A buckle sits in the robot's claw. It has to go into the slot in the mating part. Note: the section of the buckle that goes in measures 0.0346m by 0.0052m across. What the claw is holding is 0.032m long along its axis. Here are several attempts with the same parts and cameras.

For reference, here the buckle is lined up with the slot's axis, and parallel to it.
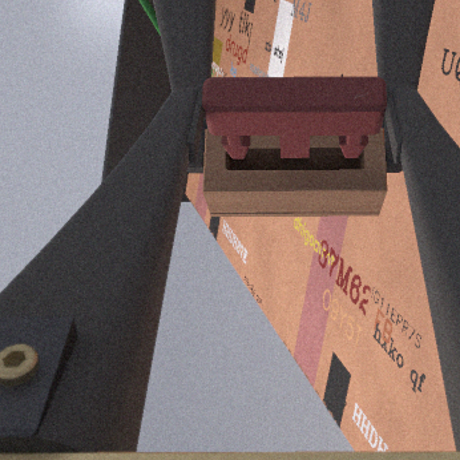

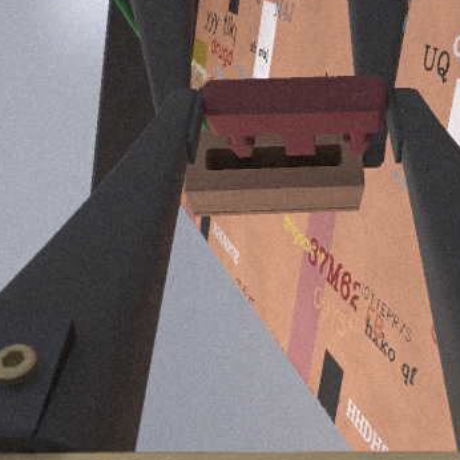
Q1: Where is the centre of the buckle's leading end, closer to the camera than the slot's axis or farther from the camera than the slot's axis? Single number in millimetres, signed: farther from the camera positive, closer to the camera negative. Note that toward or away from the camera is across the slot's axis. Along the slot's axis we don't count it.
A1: -1.4
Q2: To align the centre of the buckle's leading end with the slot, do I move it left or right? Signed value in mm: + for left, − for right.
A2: 6.9
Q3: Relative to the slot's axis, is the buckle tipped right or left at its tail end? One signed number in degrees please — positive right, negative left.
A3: -3.2
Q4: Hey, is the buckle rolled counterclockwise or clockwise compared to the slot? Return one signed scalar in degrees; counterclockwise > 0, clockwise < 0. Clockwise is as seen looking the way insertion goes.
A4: -1.9

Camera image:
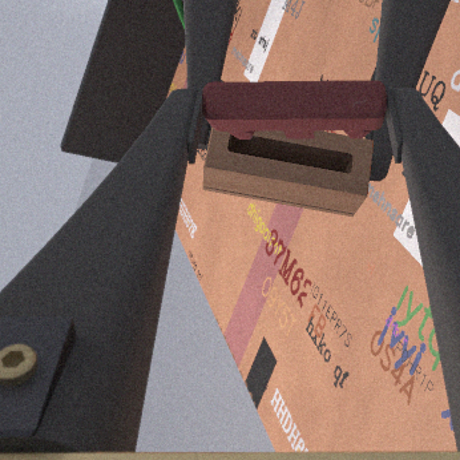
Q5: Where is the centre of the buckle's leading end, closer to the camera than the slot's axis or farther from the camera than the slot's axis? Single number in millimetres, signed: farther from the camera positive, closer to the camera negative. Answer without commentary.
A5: -3.3
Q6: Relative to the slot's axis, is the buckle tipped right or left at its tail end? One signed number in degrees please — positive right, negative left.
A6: -6.2
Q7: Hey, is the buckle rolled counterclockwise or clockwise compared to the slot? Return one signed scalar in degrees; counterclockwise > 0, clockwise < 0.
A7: 8.7

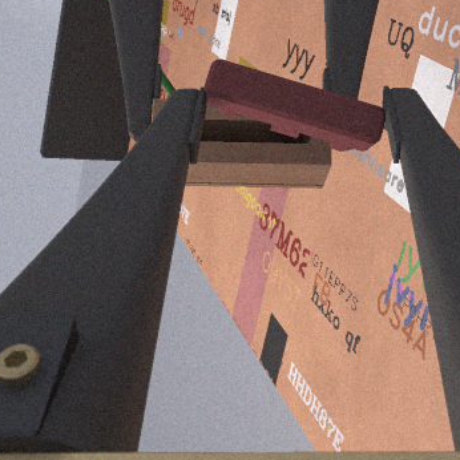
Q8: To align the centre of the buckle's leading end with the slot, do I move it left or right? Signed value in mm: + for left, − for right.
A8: 11.0
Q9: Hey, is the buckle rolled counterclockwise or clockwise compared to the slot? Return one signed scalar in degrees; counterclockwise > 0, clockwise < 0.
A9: -15.5

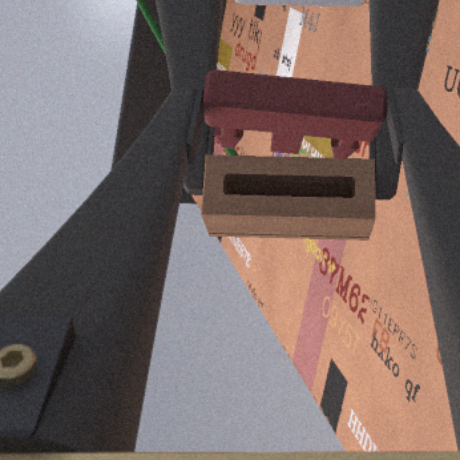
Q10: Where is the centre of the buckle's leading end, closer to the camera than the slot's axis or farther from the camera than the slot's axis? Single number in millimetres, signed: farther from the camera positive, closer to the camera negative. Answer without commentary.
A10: 3.9
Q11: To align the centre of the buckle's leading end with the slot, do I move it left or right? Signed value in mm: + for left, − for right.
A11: -0.7
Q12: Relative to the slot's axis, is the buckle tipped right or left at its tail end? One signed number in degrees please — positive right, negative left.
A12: 5.1
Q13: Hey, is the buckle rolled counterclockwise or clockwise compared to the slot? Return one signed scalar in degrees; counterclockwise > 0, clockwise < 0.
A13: -2.5

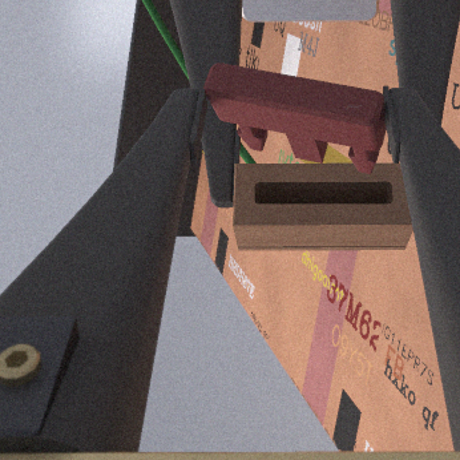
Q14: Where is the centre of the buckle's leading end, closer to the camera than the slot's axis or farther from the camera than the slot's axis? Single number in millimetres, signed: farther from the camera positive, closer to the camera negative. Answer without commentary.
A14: 5.3
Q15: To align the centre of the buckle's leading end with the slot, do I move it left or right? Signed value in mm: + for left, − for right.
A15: -3.5
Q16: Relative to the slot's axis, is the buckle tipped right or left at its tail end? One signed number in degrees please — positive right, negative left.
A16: -8.9
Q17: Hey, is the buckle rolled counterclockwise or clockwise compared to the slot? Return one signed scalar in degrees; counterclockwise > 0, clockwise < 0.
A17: -16.4
